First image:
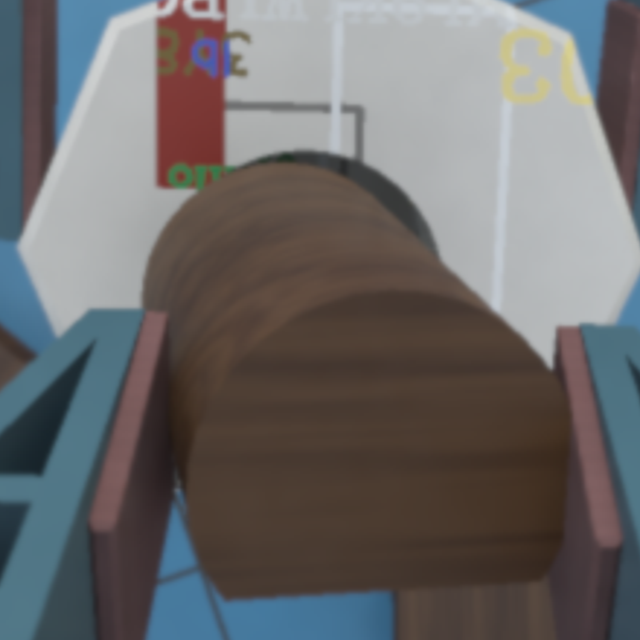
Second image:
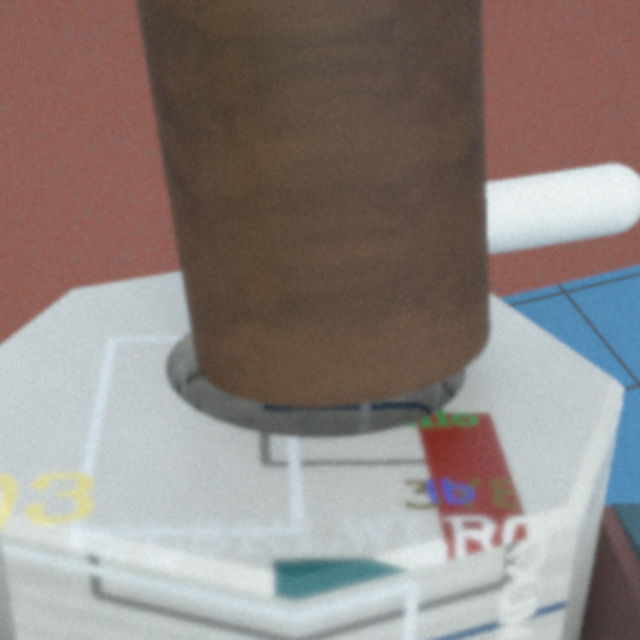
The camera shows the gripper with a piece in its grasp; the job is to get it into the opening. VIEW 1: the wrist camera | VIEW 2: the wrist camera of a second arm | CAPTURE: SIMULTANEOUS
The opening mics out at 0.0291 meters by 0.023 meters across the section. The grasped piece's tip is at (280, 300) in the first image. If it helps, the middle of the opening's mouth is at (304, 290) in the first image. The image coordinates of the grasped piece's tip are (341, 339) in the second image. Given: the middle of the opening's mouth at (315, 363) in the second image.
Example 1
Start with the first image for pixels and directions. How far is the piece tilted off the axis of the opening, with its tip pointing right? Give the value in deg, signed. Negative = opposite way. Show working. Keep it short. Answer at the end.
Tip at (280, 300)
50 mm back along its center line: (372, 460)
If it were straight, that would be at (294, 435)
The difference has a component of 78.7 px right
At about 13.56 px/mm, that's 78.7 / 13.56 = 5.8 mm
Its rear end leans asin(5.8 / 50) = 7° that way, so its tip points left
Answer: -7

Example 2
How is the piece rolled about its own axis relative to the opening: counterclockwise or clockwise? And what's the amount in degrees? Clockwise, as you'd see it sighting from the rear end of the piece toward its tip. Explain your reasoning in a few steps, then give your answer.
Across its tip, its midline runs from (141, 304) to (415, 296)
Matched to the opening, that would run from (141, 301) to (415, 299)
So it's rolled about 1° counterclockwise
Answer: Counterclockwise, 1 degree

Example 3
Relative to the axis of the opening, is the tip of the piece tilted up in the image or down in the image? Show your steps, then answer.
Tip at (280, 300)
50 mm back along its center line: (372, 460)
If it were straight, that would be at (294, 435)
The difference has a component of 28.0 px down in the image
At about 13.02 px/mm, that's 28.0 / 13.02 = 2.2 mm
Its rear end leans asin(2.2 / 50) = 3° that way, so its tip points up in the image
Answer: Up

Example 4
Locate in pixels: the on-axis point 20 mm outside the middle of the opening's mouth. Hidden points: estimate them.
(312, 331)

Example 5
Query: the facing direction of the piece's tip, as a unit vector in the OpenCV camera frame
[-0.19, -0.28, 0.94]

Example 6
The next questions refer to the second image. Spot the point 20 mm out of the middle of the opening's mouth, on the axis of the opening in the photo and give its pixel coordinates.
(319, 157)

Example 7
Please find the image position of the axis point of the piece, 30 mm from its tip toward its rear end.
(309, 8)

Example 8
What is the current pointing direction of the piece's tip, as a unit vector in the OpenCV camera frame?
[0.12, 0.83, 0.54]

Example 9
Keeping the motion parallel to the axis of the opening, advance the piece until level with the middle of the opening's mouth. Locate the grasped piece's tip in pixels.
(340, 360)

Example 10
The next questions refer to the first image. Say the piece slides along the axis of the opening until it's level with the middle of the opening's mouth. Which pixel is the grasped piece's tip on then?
(280, 296)
